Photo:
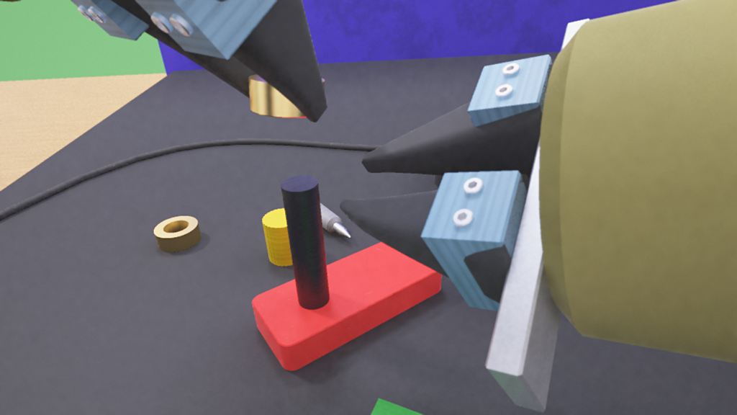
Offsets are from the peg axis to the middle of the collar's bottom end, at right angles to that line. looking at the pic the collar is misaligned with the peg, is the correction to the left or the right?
to the right
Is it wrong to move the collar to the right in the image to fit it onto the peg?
No
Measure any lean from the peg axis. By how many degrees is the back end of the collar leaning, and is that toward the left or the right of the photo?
6°, toward the right.
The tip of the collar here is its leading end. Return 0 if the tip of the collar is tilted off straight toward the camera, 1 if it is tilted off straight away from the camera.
0
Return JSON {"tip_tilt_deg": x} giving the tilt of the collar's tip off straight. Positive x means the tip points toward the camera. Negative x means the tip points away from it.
{"tip_tilt_deg": 4}
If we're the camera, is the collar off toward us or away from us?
toward us
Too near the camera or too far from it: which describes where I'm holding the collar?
Too near the camera.
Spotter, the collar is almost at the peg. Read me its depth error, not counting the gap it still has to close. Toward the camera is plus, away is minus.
+2.1 mm
